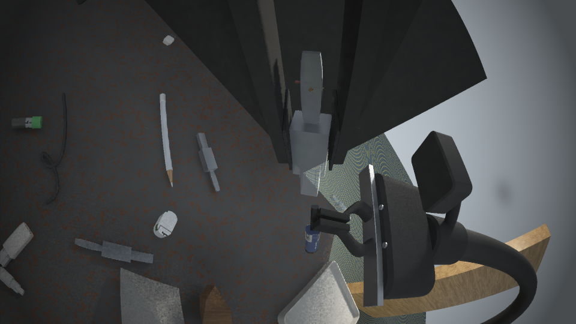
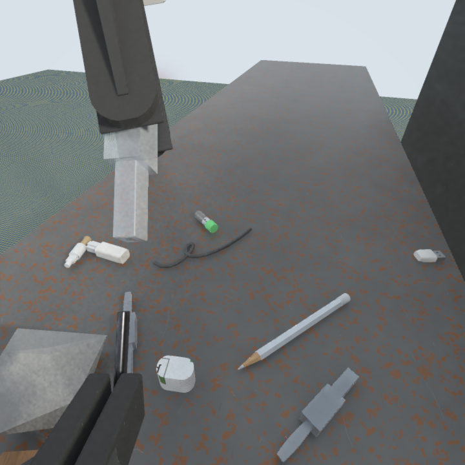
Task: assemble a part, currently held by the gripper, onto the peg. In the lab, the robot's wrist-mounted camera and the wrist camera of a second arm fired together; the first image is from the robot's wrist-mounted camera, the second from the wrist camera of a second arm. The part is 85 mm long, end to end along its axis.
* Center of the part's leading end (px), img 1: [309, 190]
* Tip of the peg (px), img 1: [315, 206]
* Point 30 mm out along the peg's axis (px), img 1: [316, 182]
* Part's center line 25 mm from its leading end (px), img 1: [310, 166]
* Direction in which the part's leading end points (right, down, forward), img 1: [0.07, 0.59, 0.80]
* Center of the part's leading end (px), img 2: [130, 239]
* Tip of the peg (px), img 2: [123, 311]
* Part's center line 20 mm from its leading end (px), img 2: [132, 180]
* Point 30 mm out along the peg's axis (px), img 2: [129, 211]
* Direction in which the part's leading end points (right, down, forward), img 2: [0.04, 0.98, -0.19]
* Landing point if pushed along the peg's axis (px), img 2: [127, 310]
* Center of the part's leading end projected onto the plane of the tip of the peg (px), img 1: [309, 206]

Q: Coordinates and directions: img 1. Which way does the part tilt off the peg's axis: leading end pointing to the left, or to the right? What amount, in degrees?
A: 0.3° left

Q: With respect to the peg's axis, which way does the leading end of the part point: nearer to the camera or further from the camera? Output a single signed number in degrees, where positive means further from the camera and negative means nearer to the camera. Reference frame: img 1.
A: 1.7

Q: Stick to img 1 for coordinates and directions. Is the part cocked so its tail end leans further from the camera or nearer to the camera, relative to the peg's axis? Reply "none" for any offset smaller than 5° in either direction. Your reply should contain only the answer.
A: none

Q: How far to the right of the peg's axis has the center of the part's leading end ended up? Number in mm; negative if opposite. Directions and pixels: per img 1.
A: -4

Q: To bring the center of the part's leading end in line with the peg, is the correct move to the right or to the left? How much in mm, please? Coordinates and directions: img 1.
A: 4 mm right

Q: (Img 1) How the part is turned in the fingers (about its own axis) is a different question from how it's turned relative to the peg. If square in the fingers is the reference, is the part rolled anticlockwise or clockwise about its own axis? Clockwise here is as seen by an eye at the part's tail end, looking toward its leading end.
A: Clockwise
